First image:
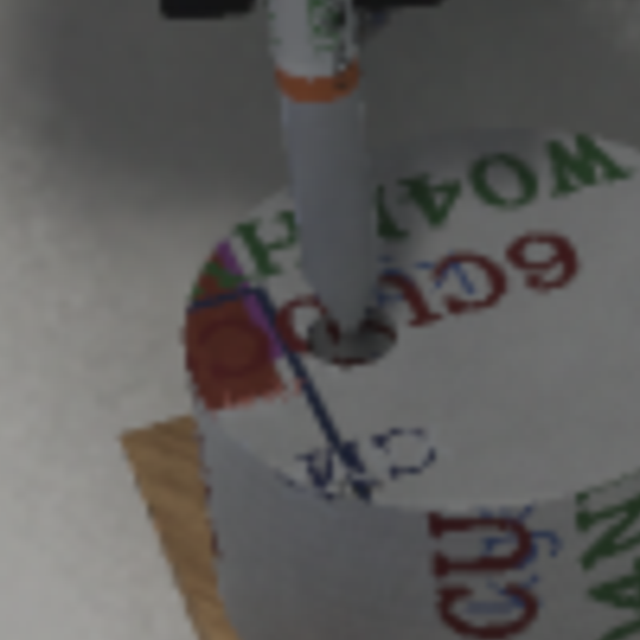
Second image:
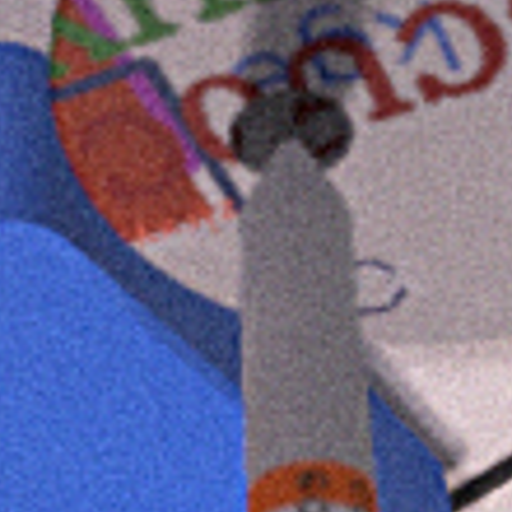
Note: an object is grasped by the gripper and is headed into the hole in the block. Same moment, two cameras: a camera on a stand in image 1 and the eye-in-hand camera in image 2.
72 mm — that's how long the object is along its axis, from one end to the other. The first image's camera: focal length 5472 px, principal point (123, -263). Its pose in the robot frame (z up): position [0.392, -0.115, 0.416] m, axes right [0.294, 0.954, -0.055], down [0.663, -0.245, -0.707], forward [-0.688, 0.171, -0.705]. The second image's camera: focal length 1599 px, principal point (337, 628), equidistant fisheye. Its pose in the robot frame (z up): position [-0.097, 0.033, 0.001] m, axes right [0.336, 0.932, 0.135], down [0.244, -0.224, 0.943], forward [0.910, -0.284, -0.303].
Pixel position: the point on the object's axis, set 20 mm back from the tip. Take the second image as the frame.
(301, 329)
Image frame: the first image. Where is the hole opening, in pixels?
(351, 336)
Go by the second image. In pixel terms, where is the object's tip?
(290, 150)
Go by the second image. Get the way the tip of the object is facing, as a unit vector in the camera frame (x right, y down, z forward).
[-0.06, -0.87, 0.49]
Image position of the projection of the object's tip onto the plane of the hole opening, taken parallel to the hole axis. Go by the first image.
(350, 336)
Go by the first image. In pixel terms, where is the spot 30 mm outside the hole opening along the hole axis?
(327, 130)
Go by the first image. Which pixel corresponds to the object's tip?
(349, 324)
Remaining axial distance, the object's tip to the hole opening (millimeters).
1.8 mm
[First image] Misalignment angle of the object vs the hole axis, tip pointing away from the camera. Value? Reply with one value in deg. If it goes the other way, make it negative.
0
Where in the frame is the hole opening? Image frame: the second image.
(291, 135)
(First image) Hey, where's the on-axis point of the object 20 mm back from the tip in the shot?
(332, 188)
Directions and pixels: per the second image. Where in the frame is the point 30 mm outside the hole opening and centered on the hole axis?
(309, 414)
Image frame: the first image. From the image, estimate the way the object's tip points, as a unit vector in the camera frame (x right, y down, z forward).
[0.12, 0.83, 0.54]
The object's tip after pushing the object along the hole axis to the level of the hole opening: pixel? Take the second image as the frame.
(290, 136)
